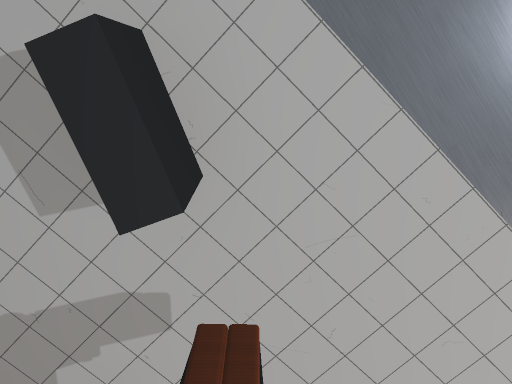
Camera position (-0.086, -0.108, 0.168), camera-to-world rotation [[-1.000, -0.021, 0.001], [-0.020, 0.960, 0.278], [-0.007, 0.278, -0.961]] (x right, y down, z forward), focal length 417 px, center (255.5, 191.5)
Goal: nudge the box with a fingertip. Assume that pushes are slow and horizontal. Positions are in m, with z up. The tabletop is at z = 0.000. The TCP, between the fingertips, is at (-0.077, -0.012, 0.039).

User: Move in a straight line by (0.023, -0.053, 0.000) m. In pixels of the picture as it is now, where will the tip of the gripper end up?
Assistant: (157, 206)

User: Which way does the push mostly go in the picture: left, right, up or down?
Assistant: up

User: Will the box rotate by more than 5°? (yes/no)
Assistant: no
